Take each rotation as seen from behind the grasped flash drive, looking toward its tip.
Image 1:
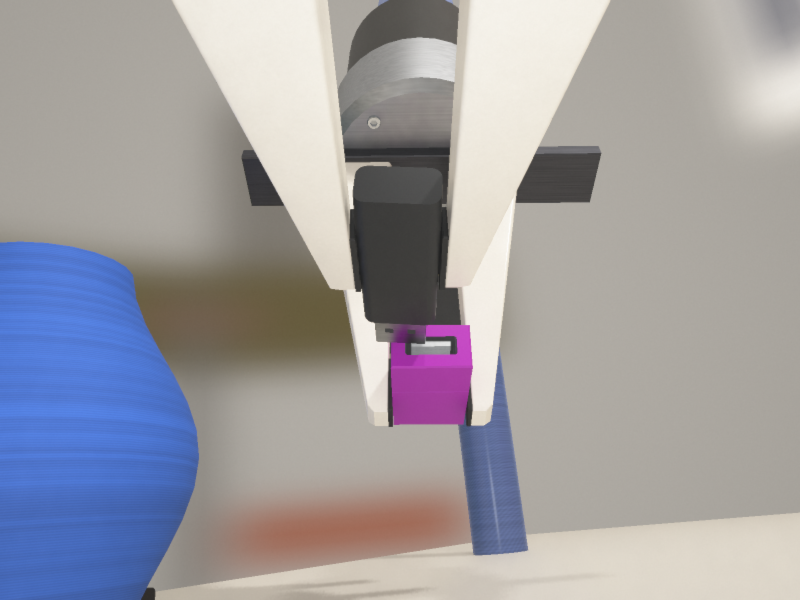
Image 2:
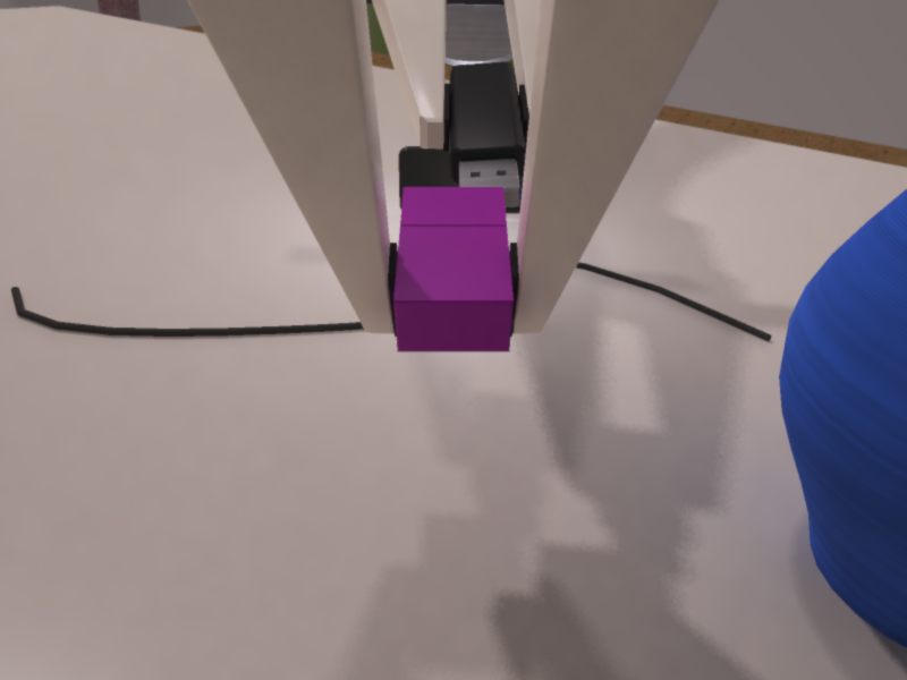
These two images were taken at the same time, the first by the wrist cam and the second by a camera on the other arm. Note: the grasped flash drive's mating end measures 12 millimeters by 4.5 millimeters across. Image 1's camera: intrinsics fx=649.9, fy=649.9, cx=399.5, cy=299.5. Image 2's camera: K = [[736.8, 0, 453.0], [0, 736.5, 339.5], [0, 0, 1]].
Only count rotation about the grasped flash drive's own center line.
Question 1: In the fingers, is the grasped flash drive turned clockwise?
Yes
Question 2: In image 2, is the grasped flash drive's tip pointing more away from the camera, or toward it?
Toward
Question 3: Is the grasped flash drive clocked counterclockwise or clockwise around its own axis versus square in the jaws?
Clockwise
